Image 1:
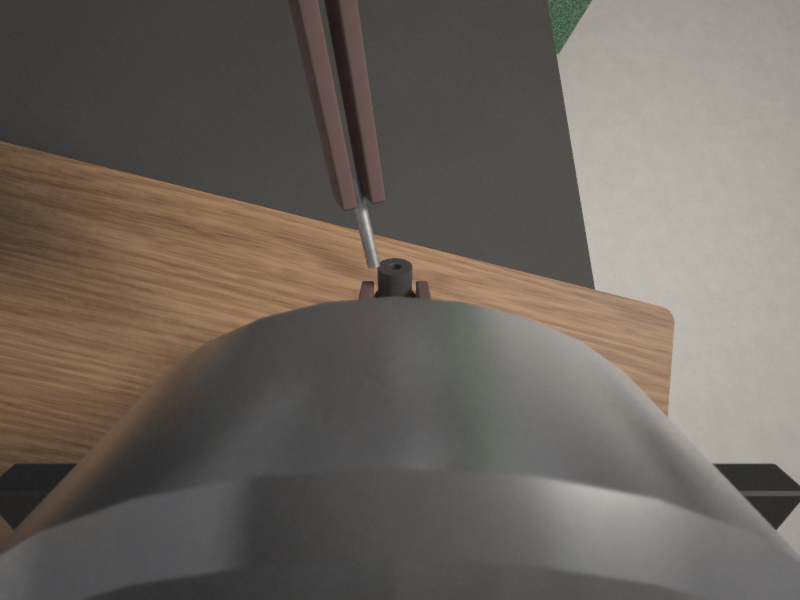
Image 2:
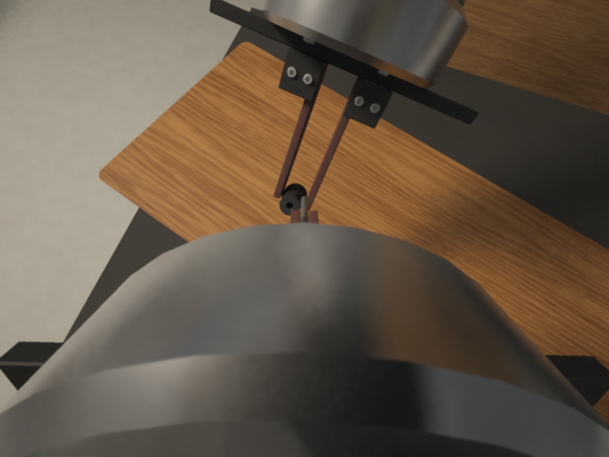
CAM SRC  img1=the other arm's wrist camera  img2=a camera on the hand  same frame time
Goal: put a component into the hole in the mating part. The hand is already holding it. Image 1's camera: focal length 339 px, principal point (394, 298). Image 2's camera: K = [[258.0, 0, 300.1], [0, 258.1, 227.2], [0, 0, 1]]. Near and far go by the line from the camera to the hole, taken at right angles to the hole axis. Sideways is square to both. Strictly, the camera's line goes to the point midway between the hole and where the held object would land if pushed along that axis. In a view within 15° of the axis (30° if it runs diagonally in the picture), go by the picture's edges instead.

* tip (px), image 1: (374, 266)
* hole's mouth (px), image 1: (394, 266)
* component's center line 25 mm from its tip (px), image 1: (355, 188)
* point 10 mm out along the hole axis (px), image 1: (394, 240)
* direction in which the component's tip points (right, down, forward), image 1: [0.20, 0.91, 0.36]
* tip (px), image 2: (304, 199)
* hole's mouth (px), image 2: (289, 206)
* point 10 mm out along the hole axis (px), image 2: (286, 212)
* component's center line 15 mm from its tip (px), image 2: (304, 215)
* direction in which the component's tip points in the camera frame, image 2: [0.03, -0.66, 0.75]
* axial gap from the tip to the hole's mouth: 5 mm
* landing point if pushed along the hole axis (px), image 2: (306, 196)
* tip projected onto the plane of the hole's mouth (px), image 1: (374, 280)
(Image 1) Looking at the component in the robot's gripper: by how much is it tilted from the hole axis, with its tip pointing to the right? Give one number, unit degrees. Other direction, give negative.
+11
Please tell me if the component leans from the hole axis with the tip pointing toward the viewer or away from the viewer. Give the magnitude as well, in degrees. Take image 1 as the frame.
toward, 13 deg
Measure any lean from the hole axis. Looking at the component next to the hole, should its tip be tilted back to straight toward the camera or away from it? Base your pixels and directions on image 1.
Its tip should be tilted back away from the camera.
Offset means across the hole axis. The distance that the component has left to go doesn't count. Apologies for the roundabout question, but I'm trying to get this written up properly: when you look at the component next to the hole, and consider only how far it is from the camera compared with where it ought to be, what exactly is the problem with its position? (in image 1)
It's too close to the camera
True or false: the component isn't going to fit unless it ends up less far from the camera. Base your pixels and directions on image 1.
False
